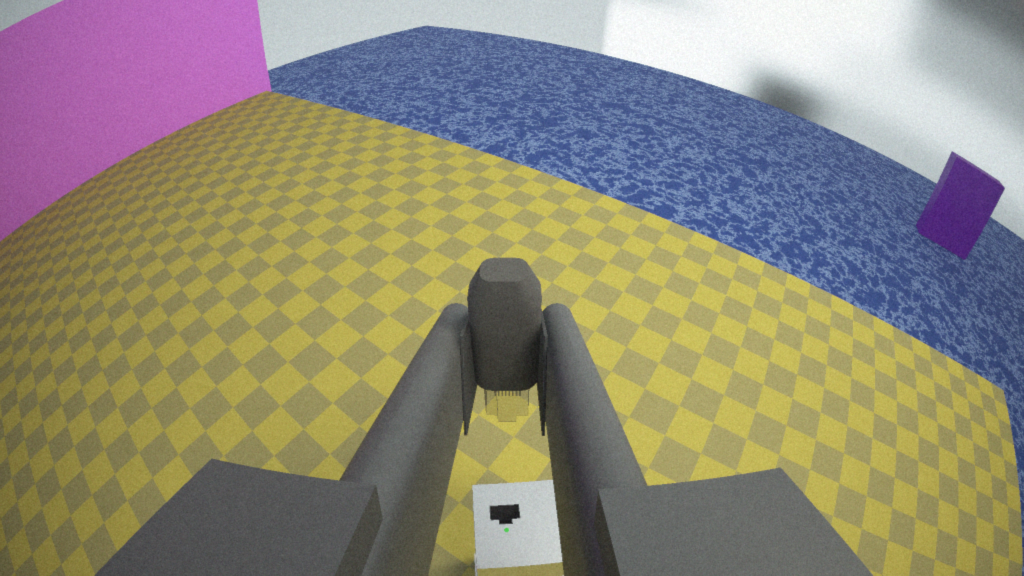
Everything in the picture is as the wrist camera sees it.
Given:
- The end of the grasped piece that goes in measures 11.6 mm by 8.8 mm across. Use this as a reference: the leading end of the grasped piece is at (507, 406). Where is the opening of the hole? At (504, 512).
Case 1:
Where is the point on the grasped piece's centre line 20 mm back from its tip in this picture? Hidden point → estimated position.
(506, 358)
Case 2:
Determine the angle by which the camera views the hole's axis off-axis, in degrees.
29
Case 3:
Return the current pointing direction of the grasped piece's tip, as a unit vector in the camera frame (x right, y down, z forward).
[0.00, 0.79, 0.61]
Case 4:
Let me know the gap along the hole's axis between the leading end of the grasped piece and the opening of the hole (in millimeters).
70.8
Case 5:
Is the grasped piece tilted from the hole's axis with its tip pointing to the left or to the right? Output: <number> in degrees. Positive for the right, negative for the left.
2
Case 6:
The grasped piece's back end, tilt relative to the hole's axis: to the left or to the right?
left
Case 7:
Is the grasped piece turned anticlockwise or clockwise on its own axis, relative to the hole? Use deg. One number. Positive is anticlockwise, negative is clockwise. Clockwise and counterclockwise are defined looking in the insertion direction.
-6
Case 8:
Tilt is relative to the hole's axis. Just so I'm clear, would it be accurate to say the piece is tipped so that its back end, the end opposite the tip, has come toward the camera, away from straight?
Yes
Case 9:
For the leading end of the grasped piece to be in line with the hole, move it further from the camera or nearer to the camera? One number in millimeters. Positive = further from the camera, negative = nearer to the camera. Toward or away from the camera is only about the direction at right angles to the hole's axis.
5.1
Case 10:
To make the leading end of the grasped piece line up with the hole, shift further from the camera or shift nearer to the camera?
further
